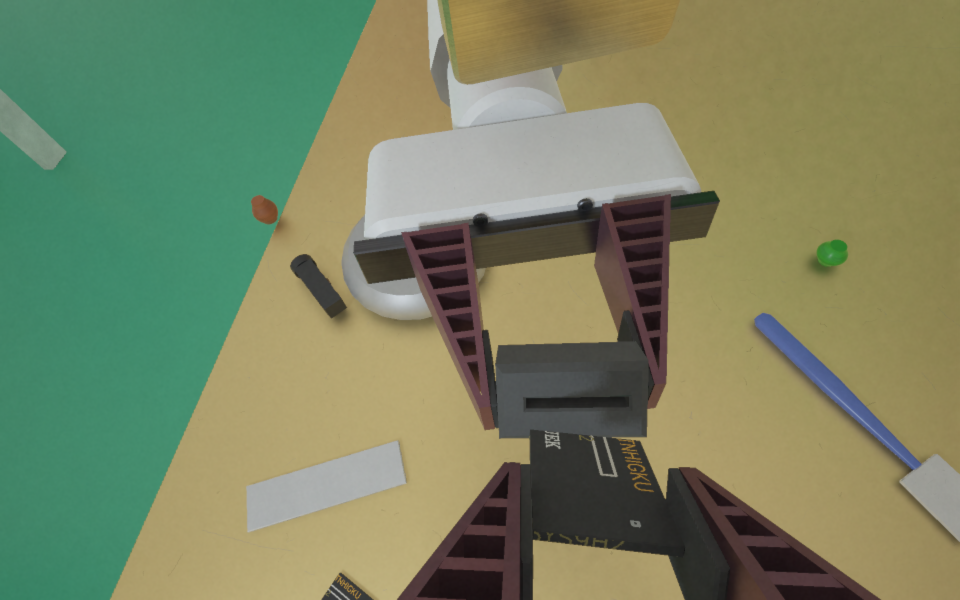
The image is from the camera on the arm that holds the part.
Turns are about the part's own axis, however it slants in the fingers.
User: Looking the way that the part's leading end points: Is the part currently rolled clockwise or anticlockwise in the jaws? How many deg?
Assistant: clockwise, 5°

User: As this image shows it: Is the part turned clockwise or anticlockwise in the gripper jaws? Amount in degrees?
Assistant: clockwise, 5°
